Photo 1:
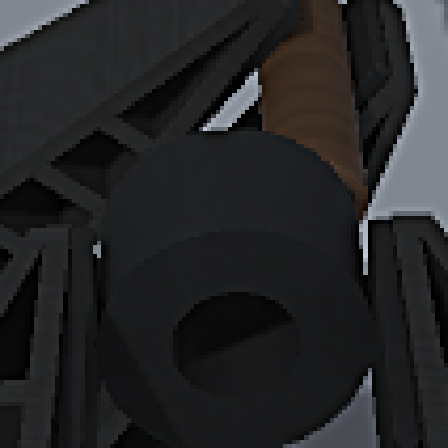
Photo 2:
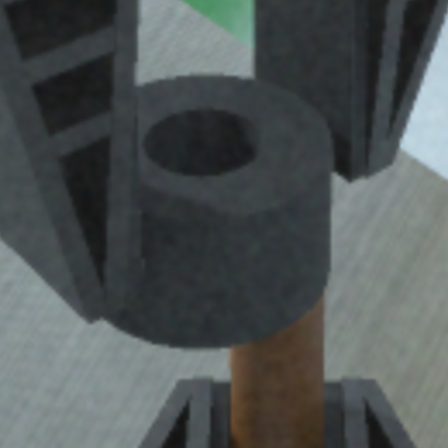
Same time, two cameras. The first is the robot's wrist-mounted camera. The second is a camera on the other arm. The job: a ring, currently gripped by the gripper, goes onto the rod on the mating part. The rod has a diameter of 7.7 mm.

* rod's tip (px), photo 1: [318, 212]
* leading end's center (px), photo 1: [229, 234]
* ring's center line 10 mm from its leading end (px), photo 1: [235, 334]
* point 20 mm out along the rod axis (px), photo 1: [341, 422]
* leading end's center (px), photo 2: [205, 266]
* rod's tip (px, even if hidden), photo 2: [277, 259]
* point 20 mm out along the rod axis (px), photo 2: [277, 37]
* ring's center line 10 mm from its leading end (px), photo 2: [203, 153]
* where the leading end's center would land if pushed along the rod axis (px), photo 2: [205, 293]
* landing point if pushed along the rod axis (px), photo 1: [228, 211]
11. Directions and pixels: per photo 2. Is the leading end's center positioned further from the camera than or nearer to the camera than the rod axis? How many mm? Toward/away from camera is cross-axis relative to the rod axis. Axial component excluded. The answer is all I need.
3.9 mm nearer
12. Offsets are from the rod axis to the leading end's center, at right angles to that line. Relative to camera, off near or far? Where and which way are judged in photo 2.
Near
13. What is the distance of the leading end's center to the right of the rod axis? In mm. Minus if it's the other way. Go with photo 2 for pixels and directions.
-5.6
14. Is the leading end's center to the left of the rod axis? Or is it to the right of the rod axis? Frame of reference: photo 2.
left
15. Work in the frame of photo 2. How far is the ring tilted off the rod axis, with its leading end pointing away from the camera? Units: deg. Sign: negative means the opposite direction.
-1.0
